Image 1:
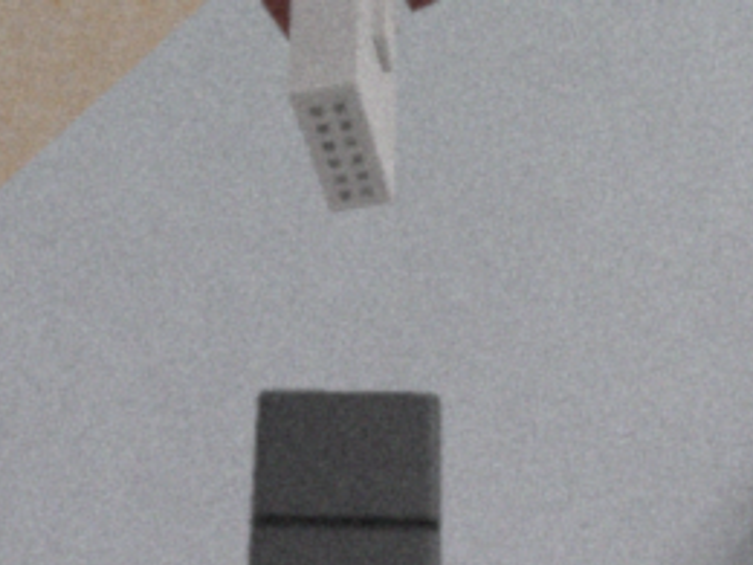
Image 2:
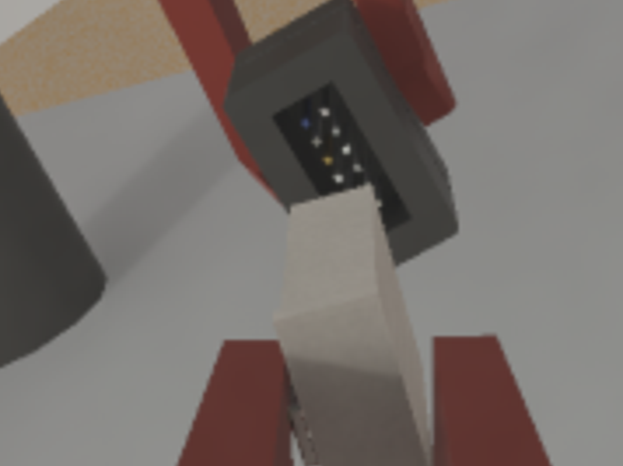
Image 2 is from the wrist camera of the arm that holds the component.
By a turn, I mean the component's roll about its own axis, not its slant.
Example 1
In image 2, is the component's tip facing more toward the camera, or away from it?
Away
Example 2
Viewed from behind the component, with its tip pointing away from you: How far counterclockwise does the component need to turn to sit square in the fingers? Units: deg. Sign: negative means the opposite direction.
-15
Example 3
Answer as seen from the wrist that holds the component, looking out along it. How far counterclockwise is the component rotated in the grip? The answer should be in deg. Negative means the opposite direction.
+15
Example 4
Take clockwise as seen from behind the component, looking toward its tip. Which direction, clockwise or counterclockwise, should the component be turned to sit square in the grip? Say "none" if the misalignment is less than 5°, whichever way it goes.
Clockwise
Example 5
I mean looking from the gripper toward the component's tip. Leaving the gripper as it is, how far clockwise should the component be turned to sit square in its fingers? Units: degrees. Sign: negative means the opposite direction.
+15
